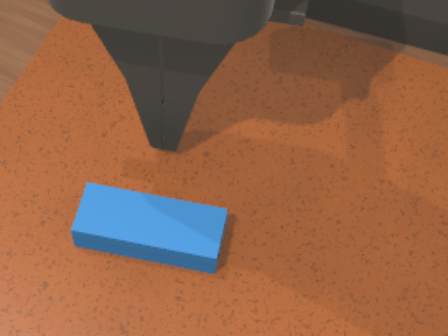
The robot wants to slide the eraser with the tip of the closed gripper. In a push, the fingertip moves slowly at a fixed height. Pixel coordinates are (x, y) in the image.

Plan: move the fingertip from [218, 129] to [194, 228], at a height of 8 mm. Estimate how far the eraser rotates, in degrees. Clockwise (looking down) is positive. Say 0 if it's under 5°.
18
